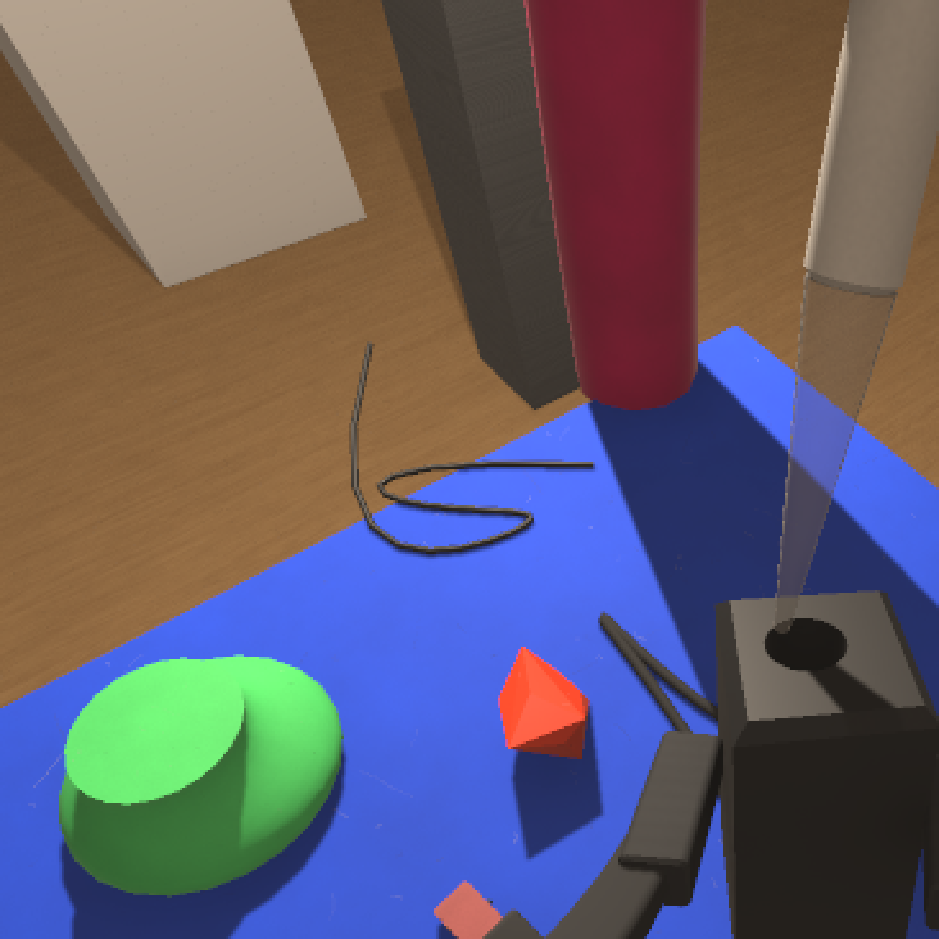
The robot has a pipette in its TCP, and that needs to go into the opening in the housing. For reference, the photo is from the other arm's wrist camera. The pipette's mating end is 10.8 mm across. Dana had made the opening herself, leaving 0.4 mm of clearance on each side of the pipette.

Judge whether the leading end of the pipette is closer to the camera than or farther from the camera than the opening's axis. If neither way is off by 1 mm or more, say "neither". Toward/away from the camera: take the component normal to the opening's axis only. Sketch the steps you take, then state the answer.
Tip at (781, 628), opening at (805, 643)
Gap along the axis ≈ 0.3 mm
Pushed straight in, it lands at (781, 630)
Its miss has a component of 11.9 px farther from the camera
Scale that way ≈ 4.49 px/mm
Offset = 11.9 / 4.49 = 2.7 mm
Answer: farther
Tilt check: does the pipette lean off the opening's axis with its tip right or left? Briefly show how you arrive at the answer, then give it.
Tip at (781, 628)
50 mm back along its center line: (855, 262)
If it were straight, that would be at (791, 262)
The difference has a component of 65.4 px right
At about 9.07 px/mm, that's 65.4 / 9.07 = 7.2 mm
Its back end leans asin(7.2 / 50) = 8° that way, so its tip points left
Answer: left
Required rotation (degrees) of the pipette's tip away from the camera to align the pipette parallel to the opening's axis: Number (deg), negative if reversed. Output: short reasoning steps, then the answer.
If it were straight, the pipette would be seen about 52° from end-on
It's seen about 57° from end-on
Its back end leans 57 - 52 = 5° farther from the camera, so its tip points closer to the camera
Answer: +5
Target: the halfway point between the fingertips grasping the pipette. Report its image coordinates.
(909, 3)
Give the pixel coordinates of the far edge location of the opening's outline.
(806, 618)
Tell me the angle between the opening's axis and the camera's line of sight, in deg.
51°
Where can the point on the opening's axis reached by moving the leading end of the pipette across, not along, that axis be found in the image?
(805, 641)
